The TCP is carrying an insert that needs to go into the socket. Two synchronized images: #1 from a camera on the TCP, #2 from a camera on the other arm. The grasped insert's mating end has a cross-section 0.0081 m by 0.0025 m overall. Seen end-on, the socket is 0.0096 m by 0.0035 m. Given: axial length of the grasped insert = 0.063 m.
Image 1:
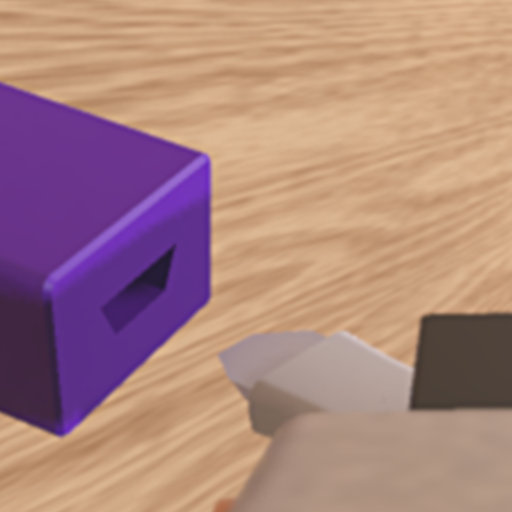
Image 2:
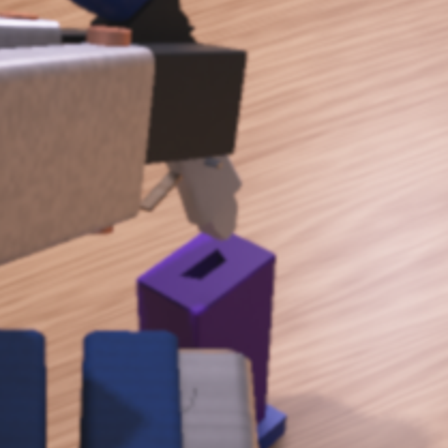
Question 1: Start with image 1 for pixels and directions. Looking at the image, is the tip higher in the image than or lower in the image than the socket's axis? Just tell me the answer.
lower

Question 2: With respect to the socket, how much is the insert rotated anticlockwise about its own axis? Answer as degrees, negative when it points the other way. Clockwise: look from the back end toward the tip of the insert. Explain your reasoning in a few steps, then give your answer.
Across its tip, its midline runs from [218, 359] to [251, 340]
Matched to the socket, that would run from [218, 359] to [251, 340]
So it's rolled about 0°
Final answer: 0

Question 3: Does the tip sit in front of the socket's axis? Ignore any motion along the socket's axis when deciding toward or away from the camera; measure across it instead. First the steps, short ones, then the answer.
Image 1: tip at [235, 350], socket at [140, 293]
Image 2: tip at [229, 234], socket at [206, 266]
Let g be the gap along the axis, d the offset away from image 1's camera, and s the offset downward in image 1
s ≈ 1.4 mm
In image 1 it looks 7.9 mm out along the axis: 0.89 g + 0.46 d = 7.9
In image 2 it looks 3.6 mm across the axis (right is positive): 0.99 d + 0.11 s = 3.6
Solving: g = 7.1 mm, d = 3.5 mm
Final answer: no

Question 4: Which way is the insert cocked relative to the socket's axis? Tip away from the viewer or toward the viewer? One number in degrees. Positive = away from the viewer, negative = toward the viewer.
19
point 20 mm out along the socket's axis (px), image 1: [384, 385]
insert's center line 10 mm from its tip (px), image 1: [330, 395]
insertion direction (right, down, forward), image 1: [-0.91, -0.34, 0.22]
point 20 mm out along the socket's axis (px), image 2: [206, 160]
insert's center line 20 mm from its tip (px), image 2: [187, 136]
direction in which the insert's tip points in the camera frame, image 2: [0.40, 0.56, 0.73]
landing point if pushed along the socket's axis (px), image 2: [228, 269]
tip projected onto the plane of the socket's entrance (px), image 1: [153, 318]

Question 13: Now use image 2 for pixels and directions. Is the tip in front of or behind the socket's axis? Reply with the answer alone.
in front

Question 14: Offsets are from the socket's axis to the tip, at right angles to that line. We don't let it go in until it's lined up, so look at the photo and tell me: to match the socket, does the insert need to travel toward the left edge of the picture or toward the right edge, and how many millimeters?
Toward the left edge, 3.6 mm

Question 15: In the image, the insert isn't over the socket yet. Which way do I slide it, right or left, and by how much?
Left, 3.6 mm
